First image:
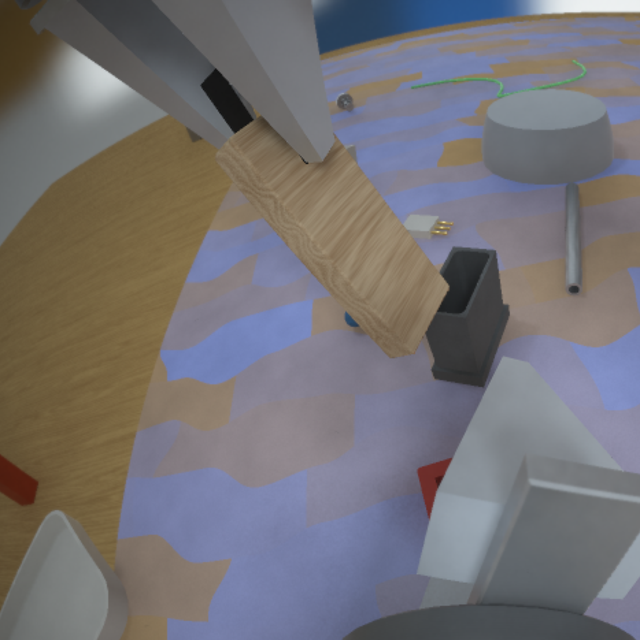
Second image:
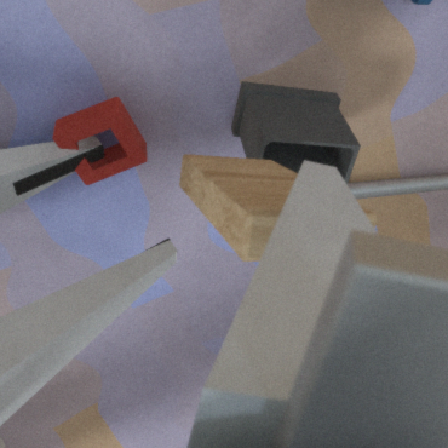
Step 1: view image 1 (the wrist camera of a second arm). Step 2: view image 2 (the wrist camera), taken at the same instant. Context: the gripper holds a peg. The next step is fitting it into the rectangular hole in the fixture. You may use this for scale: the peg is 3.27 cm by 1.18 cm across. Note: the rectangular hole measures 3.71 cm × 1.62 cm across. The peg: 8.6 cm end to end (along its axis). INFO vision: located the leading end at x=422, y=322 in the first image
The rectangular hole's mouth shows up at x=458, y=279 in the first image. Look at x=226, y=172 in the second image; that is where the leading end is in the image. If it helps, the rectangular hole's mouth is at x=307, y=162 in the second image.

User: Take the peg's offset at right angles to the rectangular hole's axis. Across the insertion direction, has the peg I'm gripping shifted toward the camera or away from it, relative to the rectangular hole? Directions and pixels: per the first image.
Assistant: It has shifted toward the camera.
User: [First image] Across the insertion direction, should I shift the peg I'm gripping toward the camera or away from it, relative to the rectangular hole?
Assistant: I should shift it away from the camera.
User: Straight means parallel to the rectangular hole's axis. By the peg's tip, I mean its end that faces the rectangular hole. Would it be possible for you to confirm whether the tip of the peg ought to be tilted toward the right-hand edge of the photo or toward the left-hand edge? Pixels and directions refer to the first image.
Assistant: It ought to be tilted toward the left-hand edge.
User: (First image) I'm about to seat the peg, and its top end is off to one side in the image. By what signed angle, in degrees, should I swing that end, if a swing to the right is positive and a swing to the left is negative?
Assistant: 21°
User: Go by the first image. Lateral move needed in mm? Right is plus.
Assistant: 17 mm
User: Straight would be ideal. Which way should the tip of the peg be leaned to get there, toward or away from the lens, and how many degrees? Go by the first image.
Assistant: Away from the lens, 15°
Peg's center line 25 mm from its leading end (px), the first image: x=378, y=269
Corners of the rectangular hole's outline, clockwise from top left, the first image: x=455, y=249, x=490, y=252, x=462, y=314, x=423, y=309
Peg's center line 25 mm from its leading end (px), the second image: x=244, y=186
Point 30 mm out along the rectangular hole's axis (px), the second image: x=328, y=210
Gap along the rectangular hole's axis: 1.0 cm
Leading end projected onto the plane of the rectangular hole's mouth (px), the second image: x=222, y=156
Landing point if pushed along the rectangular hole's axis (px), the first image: x=428, y=341
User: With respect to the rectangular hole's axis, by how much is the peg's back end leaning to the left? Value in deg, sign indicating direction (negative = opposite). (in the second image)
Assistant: -13
